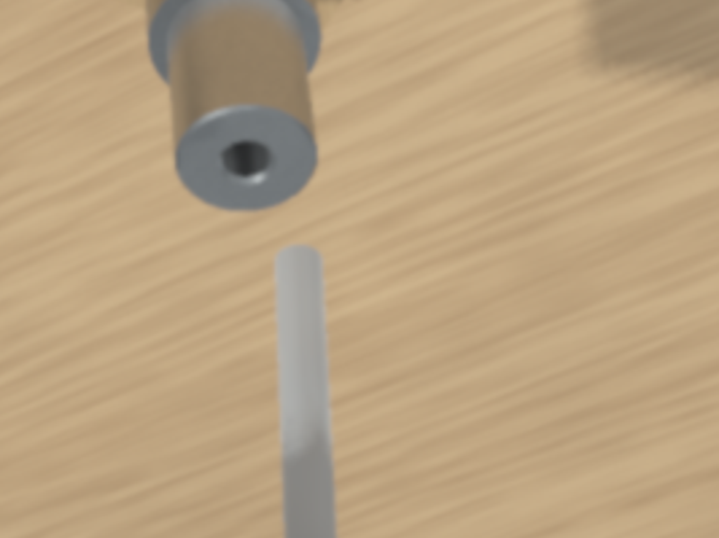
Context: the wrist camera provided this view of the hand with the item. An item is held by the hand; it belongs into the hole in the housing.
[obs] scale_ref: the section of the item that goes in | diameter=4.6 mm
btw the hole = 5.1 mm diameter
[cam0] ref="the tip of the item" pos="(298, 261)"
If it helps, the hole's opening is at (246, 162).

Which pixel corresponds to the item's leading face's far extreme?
(300, 277)

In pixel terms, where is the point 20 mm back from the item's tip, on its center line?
(305, 425)

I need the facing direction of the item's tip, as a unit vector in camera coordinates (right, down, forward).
[-0.06, -0.84, 0.54]

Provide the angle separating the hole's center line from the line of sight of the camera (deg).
44

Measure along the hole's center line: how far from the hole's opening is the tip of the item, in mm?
20 mm

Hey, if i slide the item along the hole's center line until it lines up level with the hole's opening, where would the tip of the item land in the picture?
(282, 115)

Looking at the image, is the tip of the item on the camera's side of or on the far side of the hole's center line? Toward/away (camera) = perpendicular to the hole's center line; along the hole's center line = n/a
camera's side

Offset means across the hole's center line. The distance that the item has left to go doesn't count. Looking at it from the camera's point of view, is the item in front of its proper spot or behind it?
front

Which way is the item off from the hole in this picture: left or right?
right

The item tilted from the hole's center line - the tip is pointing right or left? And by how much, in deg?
3° right

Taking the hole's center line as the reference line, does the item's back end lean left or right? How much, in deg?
3° left
